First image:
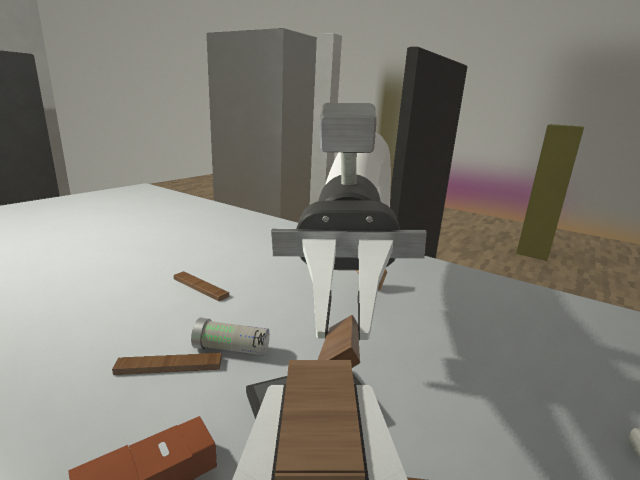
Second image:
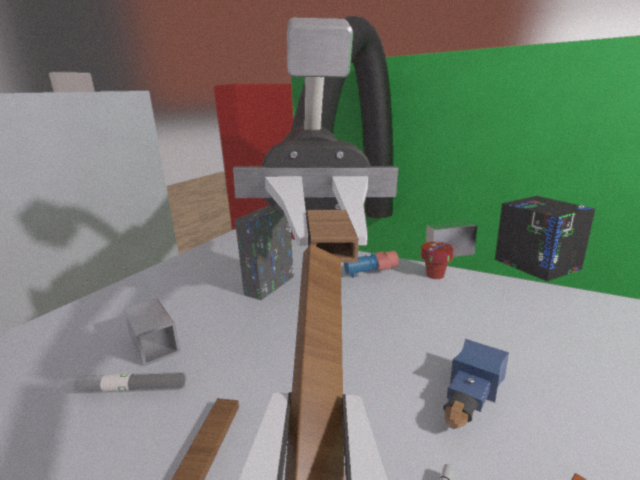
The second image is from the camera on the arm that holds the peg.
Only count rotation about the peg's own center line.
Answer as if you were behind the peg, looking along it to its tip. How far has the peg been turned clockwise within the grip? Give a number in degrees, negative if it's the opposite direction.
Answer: 32

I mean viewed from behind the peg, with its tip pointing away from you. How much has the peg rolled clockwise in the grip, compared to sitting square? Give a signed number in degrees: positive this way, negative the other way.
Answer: 32
